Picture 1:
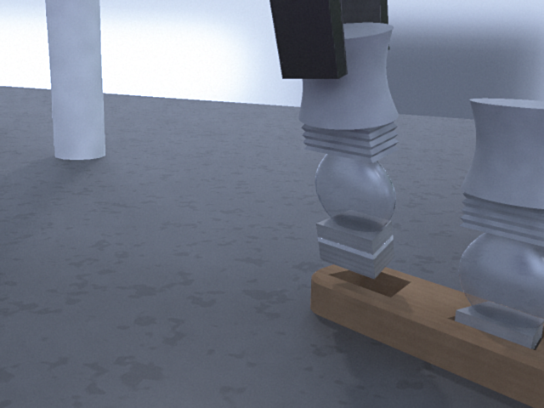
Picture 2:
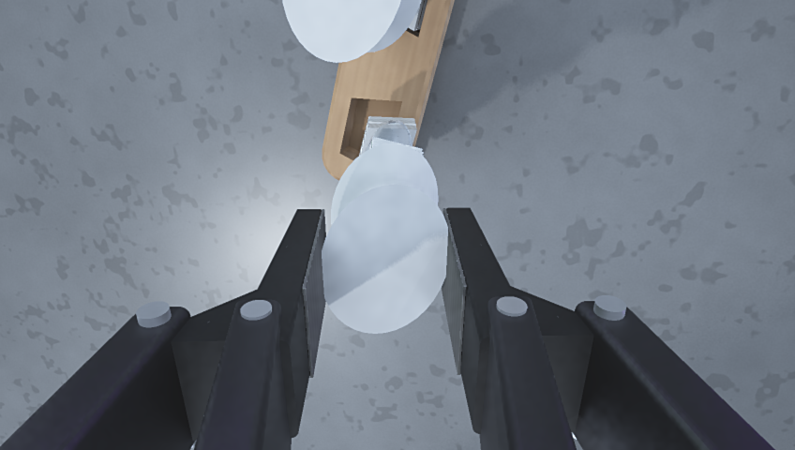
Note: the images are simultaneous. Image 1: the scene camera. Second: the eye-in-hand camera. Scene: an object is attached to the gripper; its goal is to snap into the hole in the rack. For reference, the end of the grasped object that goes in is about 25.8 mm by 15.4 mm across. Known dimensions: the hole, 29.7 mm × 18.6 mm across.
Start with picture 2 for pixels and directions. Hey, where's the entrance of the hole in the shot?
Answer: (368, 133)

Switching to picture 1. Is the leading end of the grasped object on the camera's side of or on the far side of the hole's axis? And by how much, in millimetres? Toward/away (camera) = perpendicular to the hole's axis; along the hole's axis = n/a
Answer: camera's side, 6.1 mm

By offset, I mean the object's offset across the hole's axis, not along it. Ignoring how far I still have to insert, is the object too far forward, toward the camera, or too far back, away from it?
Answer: It's too far forward.

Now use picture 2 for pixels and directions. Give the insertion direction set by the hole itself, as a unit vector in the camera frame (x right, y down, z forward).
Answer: [0.18, -0.37, 0.91]

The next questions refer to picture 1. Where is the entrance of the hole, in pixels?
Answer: (373, 279)

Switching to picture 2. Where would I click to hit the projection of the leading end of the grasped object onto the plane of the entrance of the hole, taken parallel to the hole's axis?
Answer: (388, 140)

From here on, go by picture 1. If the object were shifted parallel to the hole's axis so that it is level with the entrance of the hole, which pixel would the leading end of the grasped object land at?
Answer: (358, 284)

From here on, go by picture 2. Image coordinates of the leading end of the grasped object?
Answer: (383, 146)

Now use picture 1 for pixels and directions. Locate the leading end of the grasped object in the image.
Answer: (360, 261)

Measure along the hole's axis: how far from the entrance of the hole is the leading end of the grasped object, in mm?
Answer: 9.2 mm

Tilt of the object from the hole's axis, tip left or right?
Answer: right

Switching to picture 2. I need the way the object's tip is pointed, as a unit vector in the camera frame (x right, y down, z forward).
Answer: [-0.03, -0.43, 0.90]

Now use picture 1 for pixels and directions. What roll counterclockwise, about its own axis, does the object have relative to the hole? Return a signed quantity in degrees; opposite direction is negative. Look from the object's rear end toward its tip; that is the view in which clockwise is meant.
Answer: -1

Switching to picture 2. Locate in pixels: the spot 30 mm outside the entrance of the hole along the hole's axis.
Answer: (346, 153)

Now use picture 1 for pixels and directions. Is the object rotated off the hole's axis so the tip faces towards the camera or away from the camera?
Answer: away

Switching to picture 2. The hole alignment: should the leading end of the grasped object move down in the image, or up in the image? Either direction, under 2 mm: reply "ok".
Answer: up

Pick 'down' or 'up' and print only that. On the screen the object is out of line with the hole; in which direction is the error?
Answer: down
